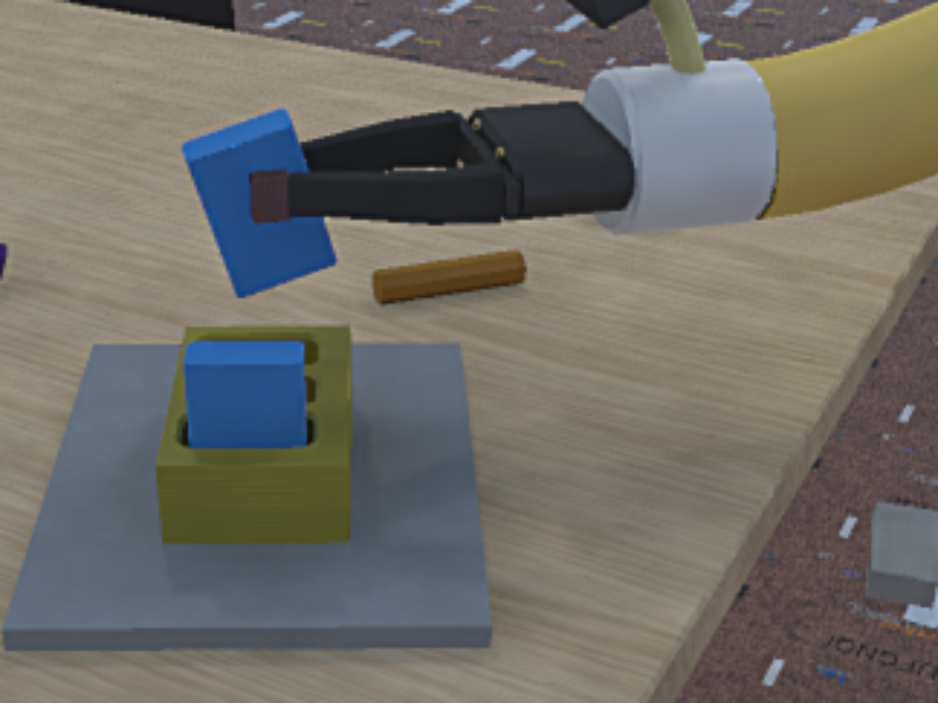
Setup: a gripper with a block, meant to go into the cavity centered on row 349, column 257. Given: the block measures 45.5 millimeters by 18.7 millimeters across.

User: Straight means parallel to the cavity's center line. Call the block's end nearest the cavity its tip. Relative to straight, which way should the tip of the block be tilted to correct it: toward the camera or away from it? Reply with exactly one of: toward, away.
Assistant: toward
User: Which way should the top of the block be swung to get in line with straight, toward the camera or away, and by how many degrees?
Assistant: Away from the camera, 6°
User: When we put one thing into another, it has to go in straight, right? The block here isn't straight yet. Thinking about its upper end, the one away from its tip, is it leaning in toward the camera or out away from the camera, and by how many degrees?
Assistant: In toward the camera, 6 degrees.
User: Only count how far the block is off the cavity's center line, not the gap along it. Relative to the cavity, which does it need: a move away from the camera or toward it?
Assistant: toward
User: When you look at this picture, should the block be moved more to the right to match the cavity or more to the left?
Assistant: left
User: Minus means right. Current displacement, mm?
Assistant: -12.7 mm
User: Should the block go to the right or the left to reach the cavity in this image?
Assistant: The left
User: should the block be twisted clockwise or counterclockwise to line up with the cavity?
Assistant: clockwise
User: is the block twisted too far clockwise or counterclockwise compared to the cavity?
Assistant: counterclockwise
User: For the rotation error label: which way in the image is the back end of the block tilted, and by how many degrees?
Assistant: Left, 15°
